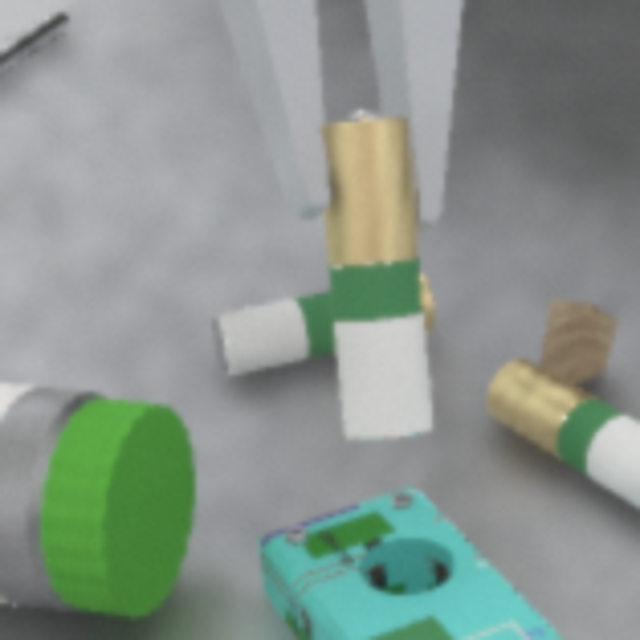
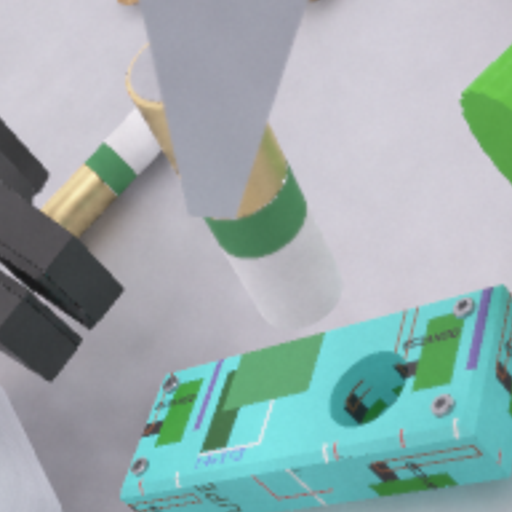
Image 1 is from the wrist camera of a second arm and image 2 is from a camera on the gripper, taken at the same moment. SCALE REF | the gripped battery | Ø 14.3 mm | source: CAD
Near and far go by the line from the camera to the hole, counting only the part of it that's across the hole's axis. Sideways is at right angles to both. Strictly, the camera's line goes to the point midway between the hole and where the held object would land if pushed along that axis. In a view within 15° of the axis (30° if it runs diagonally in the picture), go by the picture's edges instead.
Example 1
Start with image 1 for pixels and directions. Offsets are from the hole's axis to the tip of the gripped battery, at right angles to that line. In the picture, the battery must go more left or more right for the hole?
More right
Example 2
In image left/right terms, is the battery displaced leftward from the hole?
Yes
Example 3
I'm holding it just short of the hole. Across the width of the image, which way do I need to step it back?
To the right.
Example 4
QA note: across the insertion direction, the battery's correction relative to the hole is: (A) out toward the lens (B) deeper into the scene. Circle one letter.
A
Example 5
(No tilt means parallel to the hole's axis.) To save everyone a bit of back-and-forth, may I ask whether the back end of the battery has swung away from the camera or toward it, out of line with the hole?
Away
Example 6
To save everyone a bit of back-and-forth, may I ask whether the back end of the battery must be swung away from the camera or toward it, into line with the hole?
Toward
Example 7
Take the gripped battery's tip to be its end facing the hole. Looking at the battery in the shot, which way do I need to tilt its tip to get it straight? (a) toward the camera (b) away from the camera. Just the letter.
b
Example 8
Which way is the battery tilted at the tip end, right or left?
Right
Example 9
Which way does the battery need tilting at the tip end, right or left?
Left
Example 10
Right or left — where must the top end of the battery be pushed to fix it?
It must be pushed to the right.
